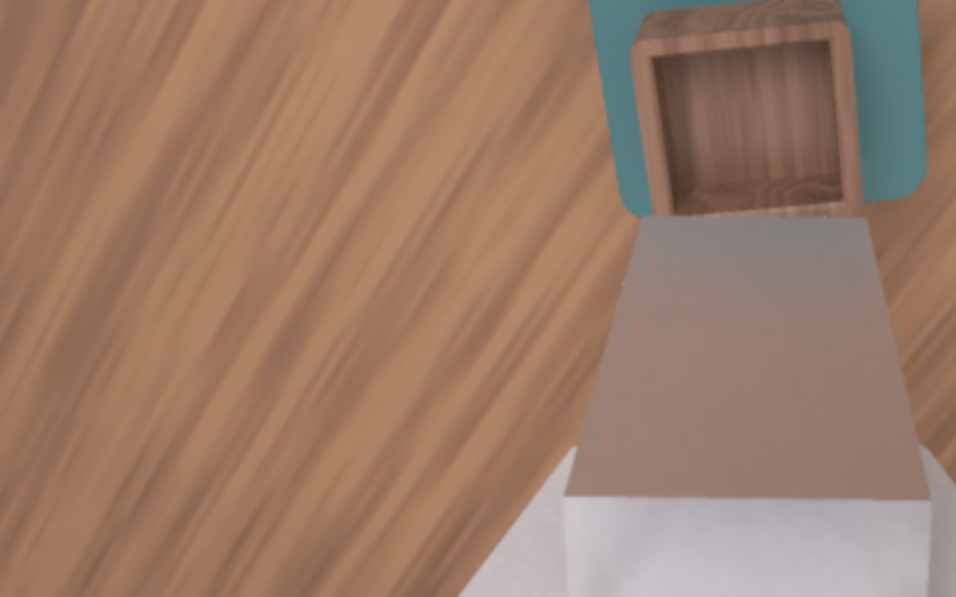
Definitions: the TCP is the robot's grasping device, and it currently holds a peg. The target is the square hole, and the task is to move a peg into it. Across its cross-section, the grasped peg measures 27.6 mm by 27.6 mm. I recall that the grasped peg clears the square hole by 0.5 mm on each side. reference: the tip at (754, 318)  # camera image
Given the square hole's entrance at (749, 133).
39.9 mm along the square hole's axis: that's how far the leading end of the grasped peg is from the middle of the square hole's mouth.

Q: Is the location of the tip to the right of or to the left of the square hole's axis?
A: Right

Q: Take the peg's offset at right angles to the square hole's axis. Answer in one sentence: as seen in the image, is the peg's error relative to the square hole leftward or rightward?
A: Its error is rightward.

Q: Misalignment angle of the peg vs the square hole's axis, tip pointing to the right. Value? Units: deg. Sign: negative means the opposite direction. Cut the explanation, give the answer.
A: 1

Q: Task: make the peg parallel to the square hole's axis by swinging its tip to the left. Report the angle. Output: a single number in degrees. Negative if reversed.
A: 1

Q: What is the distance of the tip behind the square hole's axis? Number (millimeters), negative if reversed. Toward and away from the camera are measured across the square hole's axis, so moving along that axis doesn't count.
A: 7.5

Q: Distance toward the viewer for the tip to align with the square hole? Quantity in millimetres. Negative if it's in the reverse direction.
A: 7.5

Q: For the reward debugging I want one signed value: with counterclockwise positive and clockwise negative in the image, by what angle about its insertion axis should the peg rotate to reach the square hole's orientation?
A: 6°

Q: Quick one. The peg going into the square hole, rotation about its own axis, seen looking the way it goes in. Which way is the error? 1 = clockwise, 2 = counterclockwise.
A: 1

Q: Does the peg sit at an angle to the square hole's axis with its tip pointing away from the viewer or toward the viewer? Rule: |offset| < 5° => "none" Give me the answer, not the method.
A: none

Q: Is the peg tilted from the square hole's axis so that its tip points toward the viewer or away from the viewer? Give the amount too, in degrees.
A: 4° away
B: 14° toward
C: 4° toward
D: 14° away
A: A

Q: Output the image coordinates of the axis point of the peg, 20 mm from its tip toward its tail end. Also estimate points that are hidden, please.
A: (751, 417)

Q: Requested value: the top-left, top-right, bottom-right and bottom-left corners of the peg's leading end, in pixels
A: (642, 216), (866, 217), (860, 415), (647, 413)

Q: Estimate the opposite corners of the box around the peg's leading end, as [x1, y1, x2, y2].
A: [642, 216, 866, 415]

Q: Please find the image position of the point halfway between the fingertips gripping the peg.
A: (749, 457)

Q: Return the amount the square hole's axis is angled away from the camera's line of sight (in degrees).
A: 24

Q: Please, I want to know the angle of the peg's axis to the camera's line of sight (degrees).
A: 30

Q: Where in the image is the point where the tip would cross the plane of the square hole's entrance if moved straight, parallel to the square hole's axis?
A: (754, 175)

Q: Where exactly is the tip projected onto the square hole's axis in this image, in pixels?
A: (748, 265)
